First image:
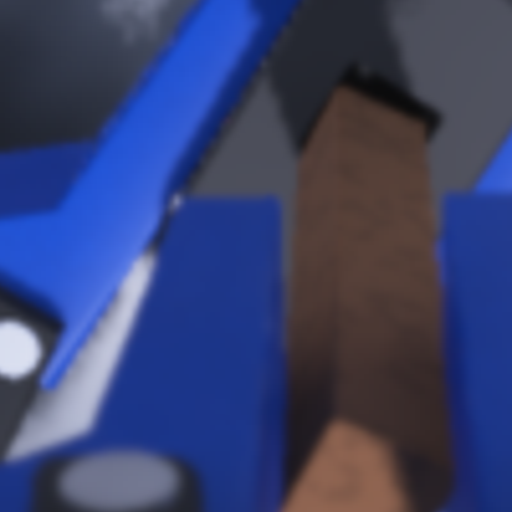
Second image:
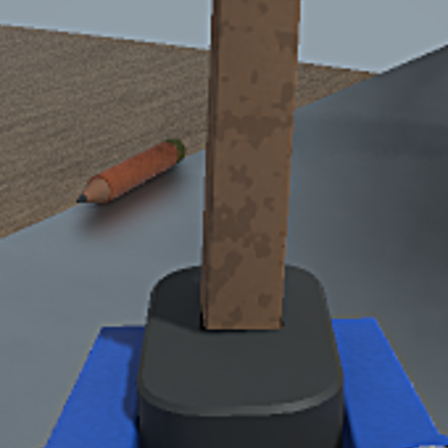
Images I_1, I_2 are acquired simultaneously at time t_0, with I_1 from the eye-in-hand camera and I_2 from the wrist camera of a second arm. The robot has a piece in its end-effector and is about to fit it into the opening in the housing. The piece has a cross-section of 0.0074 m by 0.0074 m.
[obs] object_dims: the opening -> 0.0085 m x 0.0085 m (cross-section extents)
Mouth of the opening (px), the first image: (370, 131)
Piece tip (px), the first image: (360, 147)
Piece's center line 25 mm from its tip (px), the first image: (363, 279)
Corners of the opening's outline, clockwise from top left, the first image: (352, 58), (447, 115), (388, 204), (294, 147)
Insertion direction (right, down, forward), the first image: [0.05, -0.18, 0.98]
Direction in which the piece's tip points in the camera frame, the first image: [-0.01, -0.22, 0.97]
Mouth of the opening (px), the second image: (239, 313)
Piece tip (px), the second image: (239, 314)
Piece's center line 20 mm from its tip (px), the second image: (249, 120)
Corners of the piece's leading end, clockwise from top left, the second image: (199, 299), (271, 299), (281, 329), (205, 329)
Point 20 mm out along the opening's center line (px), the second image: (233, 121)
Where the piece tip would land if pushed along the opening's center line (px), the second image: (239, 318)
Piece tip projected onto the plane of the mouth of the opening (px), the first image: (361, 145)
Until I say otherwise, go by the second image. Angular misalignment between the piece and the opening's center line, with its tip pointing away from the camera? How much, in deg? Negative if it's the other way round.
0
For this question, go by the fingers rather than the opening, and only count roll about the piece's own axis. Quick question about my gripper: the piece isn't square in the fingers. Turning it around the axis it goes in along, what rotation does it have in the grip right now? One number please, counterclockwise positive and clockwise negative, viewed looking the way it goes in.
-27°
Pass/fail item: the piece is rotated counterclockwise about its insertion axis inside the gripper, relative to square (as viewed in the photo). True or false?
False
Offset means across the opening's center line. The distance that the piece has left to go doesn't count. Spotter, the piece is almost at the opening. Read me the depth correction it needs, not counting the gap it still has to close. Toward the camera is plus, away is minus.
-1.3 mm
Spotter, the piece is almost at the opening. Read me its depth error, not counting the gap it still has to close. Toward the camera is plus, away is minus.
+1.3 mm
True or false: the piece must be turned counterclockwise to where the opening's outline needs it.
False
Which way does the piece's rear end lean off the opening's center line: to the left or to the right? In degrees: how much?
Right, 4 deg
